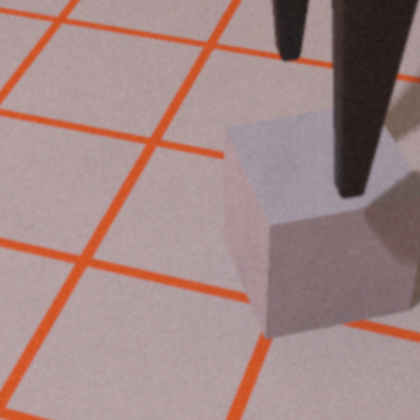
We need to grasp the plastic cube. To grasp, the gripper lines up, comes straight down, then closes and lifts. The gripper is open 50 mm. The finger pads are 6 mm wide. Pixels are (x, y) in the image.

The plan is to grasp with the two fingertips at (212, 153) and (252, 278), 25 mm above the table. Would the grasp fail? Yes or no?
Yes
